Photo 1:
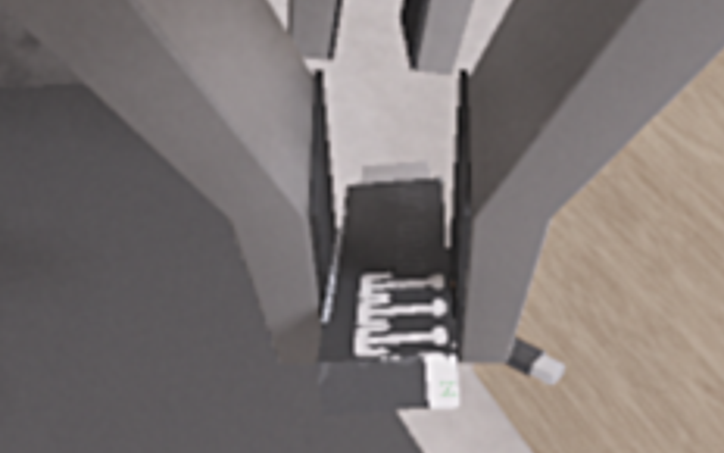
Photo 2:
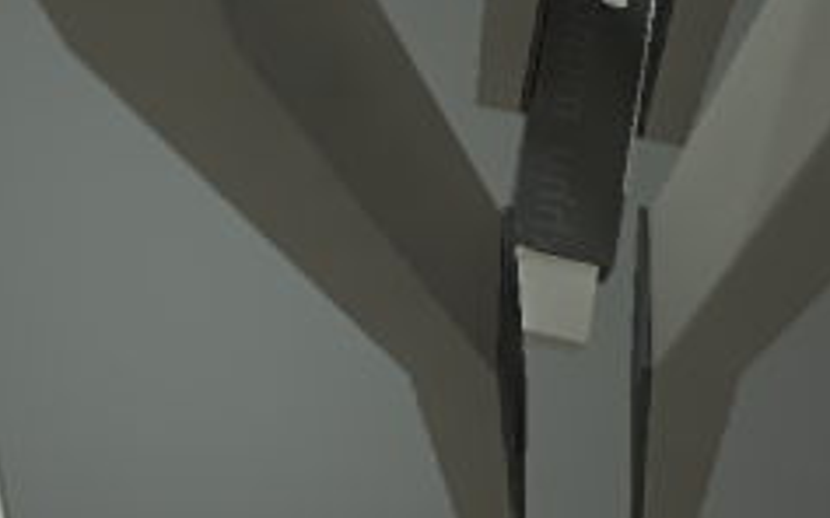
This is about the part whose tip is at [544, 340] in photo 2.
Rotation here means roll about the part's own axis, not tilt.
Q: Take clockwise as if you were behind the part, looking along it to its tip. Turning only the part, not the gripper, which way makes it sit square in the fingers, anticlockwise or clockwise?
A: Clockwise
